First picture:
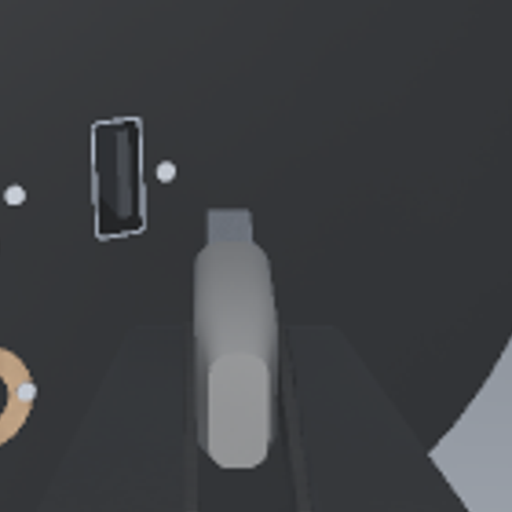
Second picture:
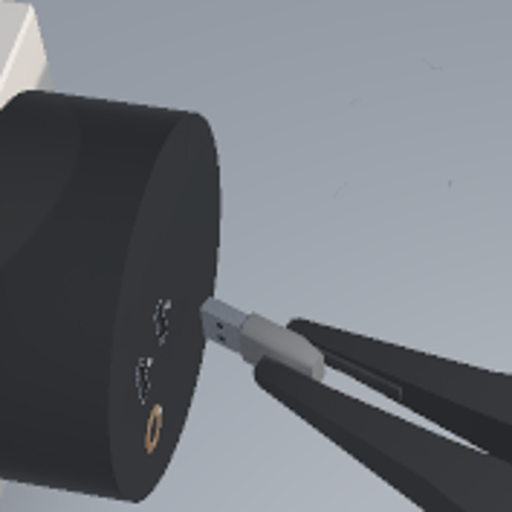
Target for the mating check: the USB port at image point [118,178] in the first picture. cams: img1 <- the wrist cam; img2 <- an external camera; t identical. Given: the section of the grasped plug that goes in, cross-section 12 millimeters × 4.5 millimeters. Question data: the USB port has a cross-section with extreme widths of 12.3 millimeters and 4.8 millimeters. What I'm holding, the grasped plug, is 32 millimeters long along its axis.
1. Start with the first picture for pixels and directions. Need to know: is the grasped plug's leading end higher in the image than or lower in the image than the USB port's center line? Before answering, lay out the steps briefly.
Tip at [227, 264], USB port at [118, 178]
Gap along the axis ≈ 8.2 mm
Pushed straight in, it lands at [199, 236]
Its miss has a component of 68.6 px down in the image
Scale that way ≈ 8.9 px/mm
Offset = 68.6 / 8.9 = 7.7 mm
Final answer: Lower

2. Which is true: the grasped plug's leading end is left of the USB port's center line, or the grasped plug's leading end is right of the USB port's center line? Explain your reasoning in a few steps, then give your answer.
Tip at [227, 264], USB port at [118, 178]
Gap along the axis ≈ 8.2 mm
Pushed straight in, it lands at [199, 236]
Its miss has a component of 82.3 px right
Scale that way ≈ 8.98 px/mm
Offset = 82.3 / 8.98 = 9.2 mm
Final answer: Right
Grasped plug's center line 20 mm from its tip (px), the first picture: [233, 348]
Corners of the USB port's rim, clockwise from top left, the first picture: [93, 125], [137, 119], [142, 229], [98, 236]
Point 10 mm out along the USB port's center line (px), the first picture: [148, 211]
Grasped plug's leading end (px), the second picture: [206, 316]
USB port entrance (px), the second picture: [160, 322]
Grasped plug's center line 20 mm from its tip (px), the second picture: [275, 350]
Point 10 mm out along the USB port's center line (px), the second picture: [201, 329]
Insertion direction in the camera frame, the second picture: [-0.98, -0.15, 0.16]
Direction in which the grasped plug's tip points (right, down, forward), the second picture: [-0.85, -0.39, 0.36]
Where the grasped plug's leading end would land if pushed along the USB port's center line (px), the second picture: [174, 311]
